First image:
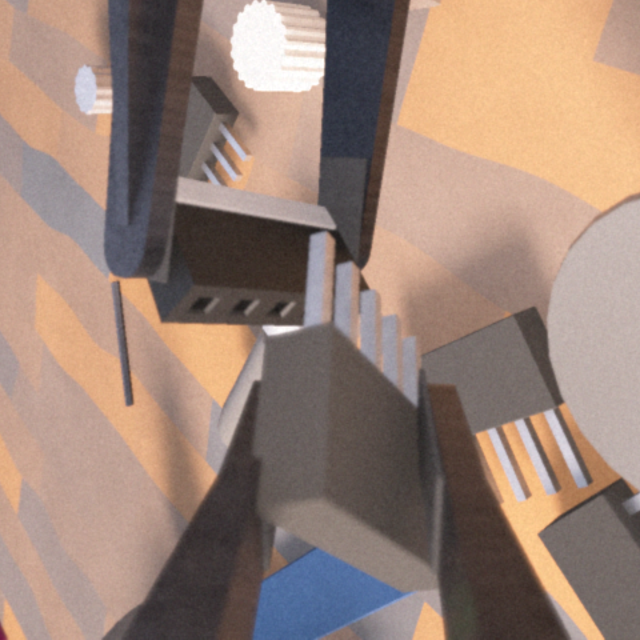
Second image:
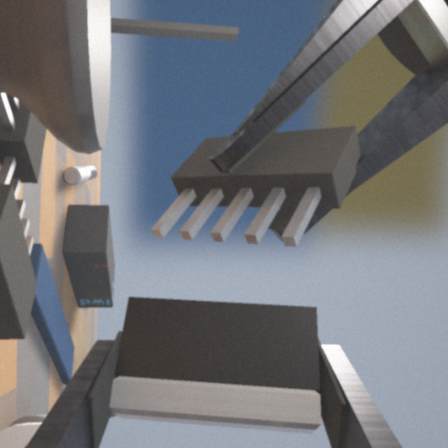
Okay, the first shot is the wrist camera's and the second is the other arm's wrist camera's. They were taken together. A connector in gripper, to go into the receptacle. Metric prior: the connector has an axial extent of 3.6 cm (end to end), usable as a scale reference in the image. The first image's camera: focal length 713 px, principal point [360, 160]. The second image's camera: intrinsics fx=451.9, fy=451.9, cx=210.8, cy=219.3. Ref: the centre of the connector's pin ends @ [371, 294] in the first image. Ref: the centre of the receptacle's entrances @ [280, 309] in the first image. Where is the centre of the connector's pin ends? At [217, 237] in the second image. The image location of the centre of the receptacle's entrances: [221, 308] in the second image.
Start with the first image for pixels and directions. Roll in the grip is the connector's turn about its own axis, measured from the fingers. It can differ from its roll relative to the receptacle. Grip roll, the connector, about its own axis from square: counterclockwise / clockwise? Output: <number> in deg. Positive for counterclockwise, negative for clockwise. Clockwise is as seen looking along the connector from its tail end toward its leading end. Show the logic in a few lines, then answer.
Across its leading end, its midline runs from [364, 296] to [378, 292]
Square in the fingers, that would run from [363, 294] to [379, 294]
So it's rolled about 26° counterclockwise
Answer: 26
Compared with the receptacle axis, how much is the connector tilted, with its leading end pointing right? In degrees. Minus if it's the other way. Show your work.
Leading end at [371, 294]
30 mm back along its center line: [370, 504]
If it were straight, that would be at [473, 483]
The difference has a component of 102.2 px left
At about 7.98 px/mm, that's 102.2 / 7.98 = 12.8 mm
Its tail end leans asin(12.8 / 30) = 25° that way, so its leading end points right
Answer: 25
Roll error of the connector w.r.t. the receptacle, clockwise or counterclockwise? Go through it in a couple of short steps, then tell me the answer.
Across its leading end, its midline runs from [364, 296] to [378, 292]
Matched to the receptacle, that would run from [365, 297] to [376, 291]
So it's rolled about 22° clockwise
Answer: Clockwise
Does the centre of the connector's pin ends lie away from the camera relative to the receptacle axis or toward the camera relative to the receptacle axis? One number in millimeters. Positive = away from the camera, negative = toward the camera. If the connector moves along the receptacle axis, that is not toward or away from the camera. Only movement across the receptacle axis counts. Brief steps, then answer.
The first image: leading end at [371, 294], receptacle at [280, 309]
The second image: leading end at [217, 237], receptacle at [221, 308]
Let g be the gap along the axis, d the offset away from the first image's camera, and s the offset to the right in the first image
s ≈ 14.0 mm
In the first image it looks 3.8 mm out along the axis: 0.89 g + 0.45 d - 0.03 s = 3.8
In the second image it looks -2.1 mm across the axis (right is positive): -0.76 d - 0.65 s = -2.1
Solving: g = 9.4 mm, d = -9.2 mm
Answer: -9.2
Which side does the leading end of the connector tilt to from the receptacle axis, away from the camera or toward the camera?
Away
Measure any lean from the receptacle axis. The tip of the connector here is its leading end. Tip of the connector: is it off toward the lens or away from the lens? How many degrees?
Away from the lens, 8°
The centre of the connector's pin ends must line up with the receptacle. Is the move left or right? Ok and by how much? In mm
Left, 14.0 mm
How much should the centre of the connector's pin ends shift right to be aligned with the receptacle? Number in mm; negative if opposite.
-14.0
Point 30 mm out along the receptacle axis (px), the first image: [356, 481]
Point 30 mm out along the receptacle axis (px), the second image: [229, 198]
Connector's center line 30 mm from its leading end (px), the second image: [269, 159]
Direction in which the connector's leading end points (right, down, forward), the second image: [-0.45, 0.62, -0.64]
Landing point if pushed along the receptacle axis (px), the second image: [213, 279]
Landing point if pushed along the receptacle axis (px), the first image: [345, 246]
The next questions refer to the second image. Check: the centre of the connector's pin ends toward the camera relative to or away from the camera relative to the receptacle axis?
Toward
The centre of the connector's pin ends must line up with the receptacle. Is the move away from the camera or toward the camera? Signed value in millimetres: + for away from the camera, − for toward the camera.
16.5
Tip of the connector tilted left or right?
Left
